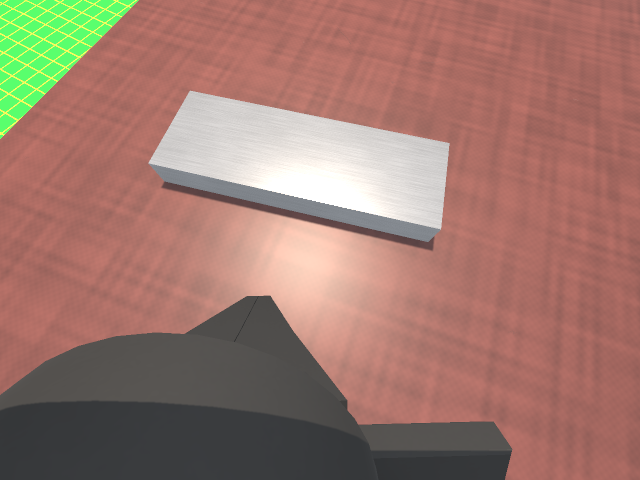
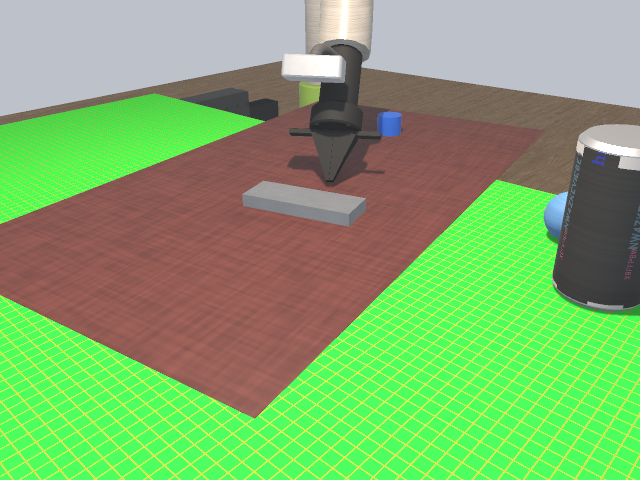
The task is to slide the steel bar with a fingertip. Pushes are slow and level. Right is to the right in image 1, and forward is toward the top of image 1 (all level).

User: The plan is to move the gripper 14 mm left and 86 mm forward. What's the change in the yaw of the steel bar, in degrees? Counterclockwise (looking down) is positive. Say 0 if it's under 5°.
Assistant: -34

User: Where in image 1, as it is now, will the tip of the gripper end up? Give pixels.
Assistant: (244, 118)

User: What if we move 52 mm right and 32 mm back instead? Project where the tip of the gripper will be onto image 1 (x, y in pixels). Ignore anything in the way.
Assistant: (412, 403)

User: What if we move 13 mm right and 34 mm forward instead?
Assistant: (297, 218)

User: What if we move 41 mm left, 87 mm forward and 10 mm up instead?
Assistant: (178, 100)
